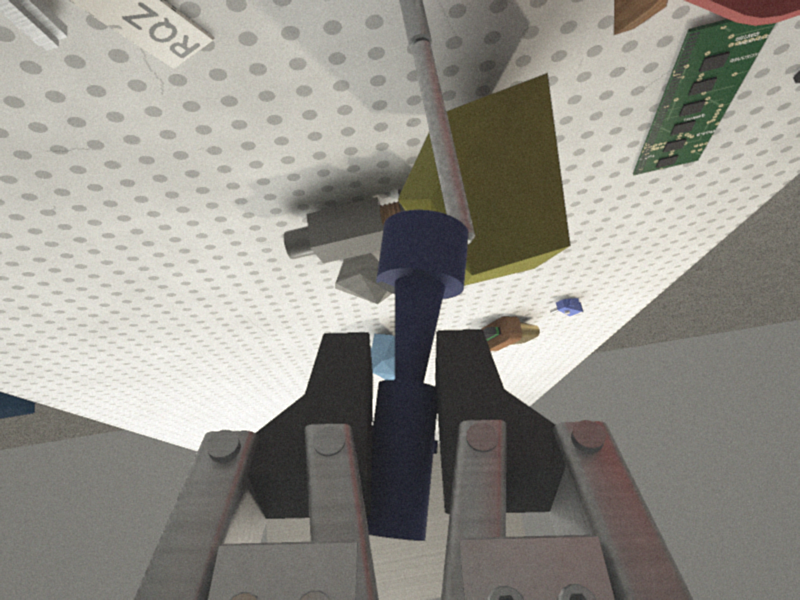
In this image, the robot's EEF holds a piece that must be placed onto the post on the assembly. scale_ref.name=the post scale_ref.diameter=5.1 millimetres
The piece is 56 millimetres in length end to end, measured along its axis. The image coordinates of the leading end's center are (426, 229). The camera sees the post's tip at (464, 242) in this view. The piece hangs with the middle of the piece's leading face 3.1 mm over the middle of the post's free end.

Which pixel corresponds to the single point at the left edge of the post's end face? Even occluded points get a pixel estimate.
(458, 243)
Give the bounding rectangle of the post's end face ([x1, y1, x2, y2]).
[458, 239, 470, 245]
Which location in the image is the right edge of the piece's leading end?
(468, 230)
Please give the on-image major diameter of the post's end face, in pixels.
12
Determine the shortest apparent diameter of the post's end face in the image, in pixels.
5
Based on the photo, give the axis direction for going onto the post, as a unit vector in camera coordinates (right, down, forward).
[-0.16, -0.93, 0.34]
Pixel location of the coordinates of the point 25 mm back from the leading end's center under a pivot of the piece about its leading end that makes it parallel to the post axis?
(450, 350)
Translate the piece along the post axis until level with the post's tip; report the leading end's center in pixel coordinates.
(423, 215)
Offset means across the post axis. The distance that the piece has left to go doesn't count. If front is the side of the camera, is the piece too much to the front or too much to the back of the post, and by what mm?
Too much to the front, 17 mm.
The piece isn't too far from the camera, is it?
No, it isn't.
